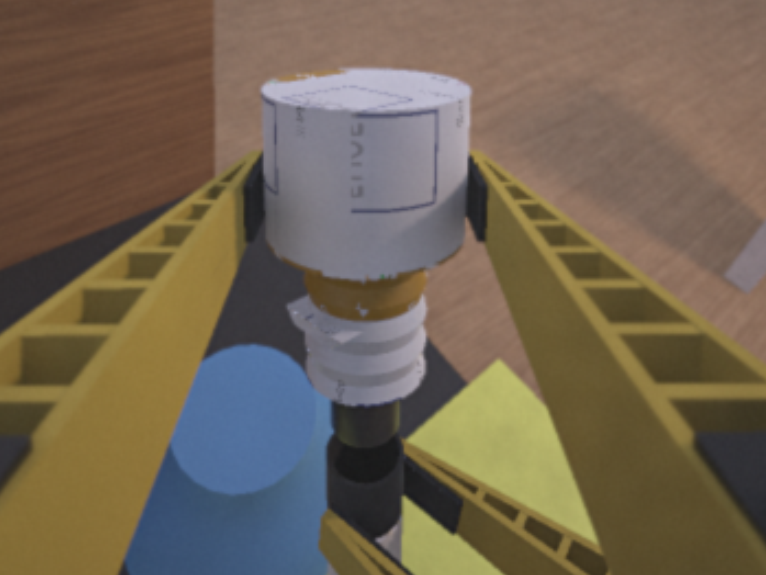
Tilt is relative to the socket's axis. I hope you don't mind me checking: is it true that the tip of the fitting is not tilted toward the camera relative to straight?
No
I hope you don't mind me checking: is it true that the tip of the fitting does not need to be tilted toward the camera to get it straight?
Yes
